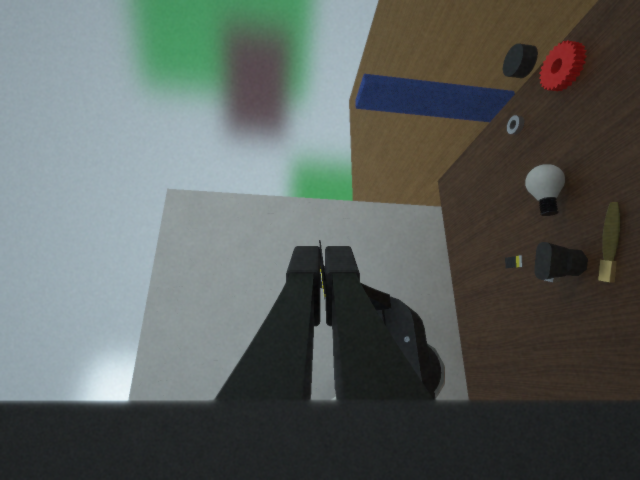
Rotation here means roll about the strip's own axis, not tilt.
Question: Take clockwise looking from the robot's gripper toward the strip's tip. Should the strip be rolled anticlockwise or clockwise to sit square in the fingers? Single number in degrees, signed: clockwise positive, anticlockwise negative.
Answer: 6.7
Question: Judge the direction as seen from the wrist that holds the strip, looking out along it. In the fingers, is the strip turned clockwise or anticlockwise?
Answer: Anticlockwise
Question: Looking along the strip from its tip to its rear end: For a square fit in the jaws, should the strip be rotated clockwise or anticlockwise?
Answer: Anticlockwise
